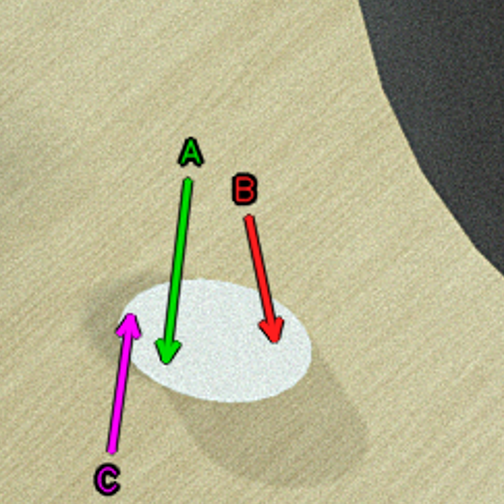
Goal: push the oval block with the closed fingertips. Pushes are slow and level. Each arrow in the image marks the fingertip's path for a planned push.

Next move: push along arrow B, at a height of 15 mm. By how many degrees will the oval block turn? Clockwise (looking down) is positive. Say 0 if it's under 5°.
34

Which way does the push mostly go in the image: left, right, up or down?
down

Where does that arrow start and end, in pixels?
From (248, 218) to (274, 338)
